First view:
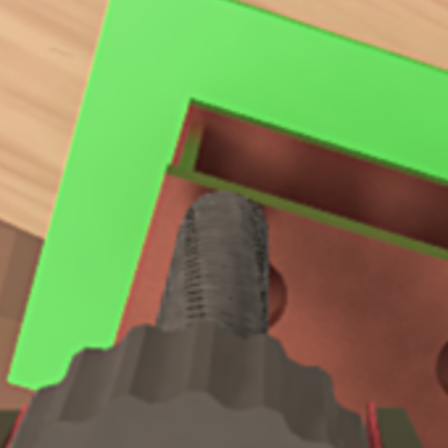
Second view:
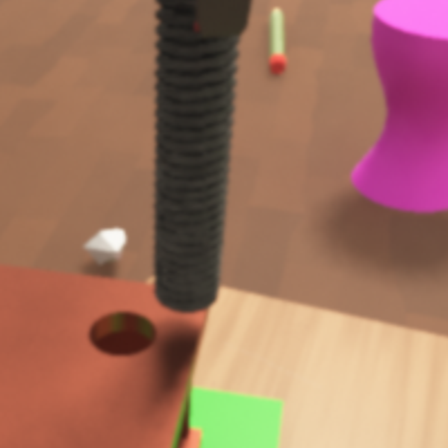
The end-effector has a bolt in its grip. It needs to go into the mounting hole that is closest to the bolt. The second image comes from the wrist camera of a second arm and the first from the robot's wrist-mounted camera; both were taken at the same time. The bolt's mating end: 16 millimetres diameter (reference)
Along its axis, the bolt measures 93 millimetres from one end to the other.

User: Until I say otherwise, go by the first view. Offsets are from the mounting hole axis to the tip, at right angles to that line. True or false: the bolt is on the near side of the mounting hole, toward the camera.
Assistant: True
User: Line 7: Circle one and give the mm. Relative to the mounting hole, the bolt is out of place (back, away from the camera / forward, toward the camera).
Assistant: Forward, toward the camera, 15.5 mm
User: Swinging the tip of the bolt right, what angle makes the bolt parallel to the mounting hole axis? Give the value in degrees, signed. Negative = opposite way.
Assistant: 0
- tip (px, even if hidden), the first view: [224, 232]
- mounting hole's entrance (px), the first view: [243, 296]
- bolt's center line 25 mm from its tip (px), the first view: [217, 287]
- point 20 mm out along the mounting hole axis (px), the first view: [240, 343]
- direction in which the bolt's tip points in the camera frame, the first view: [-0.01, -0.33, 0.94]
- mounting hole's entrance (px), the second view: [122, 333]
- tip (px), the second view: [186, 294]
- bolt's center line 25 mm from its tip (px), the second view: [190, 203]
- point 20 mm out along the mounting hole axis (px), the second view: [119, 266]
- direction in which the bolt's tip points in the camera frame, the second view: [0.02, 0.74, 0.67]
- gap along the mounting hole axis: 8.4 mm
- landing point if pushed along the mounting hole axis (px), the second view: [185, 320]
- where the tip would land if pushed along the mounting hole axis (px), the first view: [226, 216]
